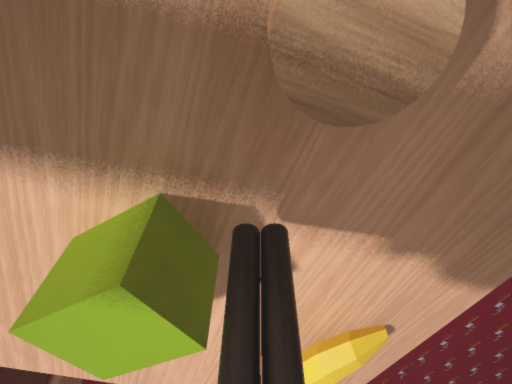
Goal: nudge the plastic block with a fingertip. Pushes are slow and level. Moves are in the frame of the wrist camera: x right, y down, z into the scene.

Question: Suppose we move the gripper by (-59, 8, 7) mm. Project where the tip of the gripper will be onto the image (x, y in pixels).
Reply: (140, 251)

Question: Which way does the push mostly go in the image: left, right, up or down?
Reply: left

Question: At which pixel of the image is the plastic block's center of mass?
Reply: (131, 287)

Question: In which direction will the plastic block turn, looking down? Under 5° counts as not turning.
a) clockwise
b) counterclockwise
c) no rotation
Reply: b

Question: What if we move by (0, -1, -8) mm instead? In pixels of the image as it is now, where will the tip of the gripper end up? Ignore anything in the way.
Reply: (260, 238)

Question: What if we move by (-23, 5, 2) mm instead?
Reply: (210, 245)

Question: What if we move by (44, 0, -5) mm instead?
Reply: (356, 238)

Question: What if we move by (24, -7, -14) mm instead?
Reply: (318, 224)
